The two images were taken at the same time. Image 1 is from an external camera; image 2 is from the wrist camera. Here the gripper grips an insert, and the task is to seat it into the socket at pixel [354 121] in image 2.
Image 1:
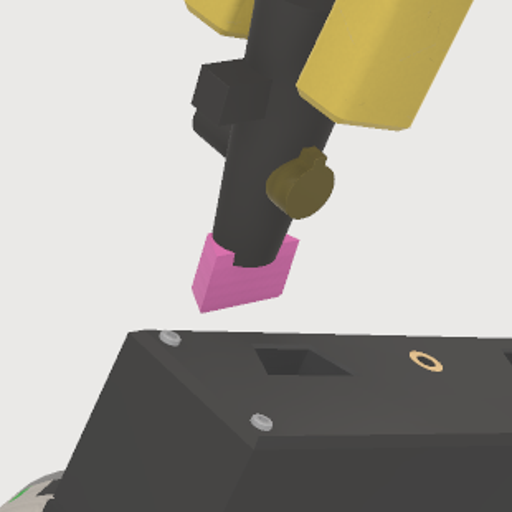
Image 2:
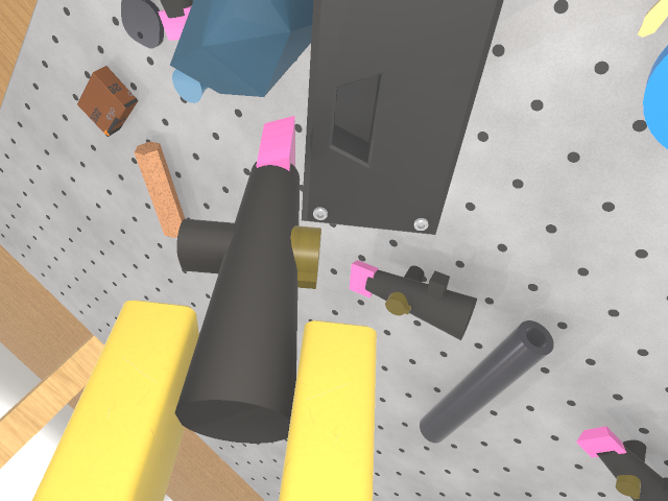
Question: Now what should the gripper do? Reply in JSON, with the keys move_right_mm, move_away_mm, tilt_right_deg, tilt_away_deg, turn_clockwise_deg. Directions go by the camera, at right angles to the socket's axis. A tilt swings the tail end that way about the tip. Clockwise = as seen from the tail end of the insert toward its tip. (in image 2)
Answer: {"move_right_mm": 17.1, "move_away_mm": -8.0, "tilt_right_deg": -2, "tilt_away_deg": -12, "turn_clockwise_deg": 1}
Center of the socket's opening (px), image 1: [298, 359]
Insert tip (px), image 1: [229, 295]
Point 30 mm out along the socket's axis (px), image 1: [363, 229]
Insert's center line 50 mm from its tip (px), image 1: [296, 77]
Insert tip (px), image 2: [280, 144]
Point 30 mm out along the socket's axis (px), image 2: [348, 197]
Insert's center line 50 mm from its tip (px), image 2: [251, 325]
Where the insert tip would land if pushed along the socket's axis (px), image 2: [282, 136]
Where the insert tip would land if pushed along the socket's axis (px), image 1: [221, 311]
